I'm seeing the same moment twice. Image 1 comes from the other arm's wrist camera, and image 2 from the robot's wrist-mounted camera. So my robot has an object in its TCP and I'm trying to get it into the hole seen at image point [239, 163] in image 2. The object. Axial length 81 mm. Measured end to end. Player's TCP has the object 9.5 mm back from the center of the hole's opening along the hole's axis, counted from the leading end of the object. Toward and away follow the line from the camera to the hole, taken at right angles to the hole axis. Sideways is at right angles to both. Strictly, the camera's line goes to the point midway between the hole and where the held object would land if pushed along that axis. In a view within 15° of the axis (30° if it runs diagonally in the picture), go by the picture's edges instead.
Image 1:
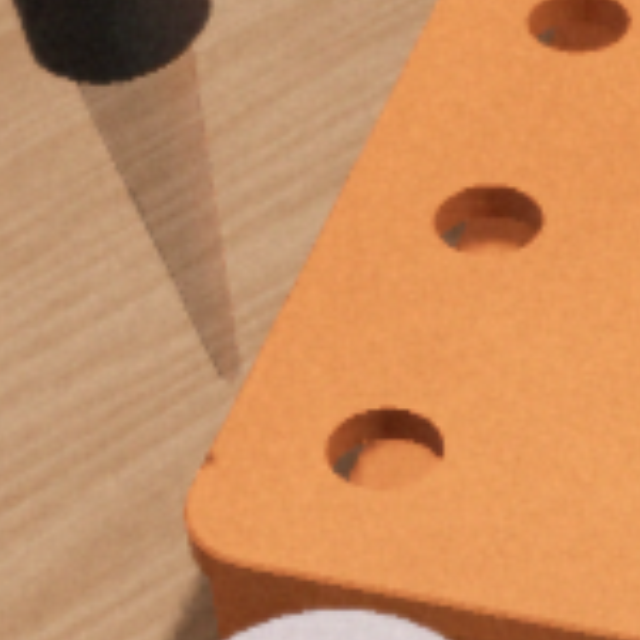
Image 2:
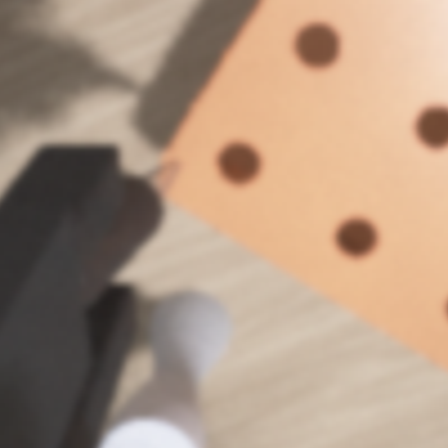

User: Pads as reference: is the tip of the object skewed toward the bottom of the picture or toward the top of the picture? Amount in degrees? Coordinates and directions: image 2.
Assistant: 3° down

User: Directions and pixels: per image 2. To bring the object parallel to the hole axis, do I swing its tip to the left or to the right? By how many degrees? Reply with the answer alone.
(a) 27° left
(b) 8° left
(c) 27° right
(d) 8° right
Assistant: b

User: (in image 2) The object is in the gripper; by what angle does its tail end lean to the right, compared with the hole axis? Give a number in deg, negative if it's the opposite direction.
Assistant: -8
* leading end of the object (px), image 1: (230, 373)
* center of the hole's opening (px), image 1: (384, 448)
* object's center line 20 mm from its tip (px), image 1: (169, 178)
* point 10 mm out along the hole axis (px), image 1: (377, 359)
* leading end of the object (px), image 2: (178, 163)
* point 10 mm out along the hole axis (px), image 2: (234, 177)
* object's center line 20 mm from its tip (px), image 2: (150, 188)
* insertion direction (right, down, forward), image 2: [0.00, -0.39, 0.92]
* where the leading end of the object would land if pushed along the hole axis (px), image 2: (184, 150)
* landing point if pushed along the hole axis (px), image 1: (242, 457)

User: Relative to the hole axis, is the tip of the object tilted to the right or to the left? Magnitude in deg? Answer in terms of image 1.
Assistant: 8° right

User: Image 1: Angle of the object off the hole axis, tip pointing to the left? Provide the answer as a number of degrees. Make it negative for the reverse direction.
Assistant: -8

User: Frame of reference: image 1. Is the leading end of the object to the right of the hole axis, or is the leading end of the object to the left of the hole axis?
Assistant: left

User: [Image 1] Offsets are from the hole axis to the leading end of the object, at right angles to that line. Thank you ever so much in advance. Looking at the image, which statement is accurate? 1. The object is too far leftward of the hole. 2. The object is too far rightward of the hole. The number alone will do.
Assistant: 1
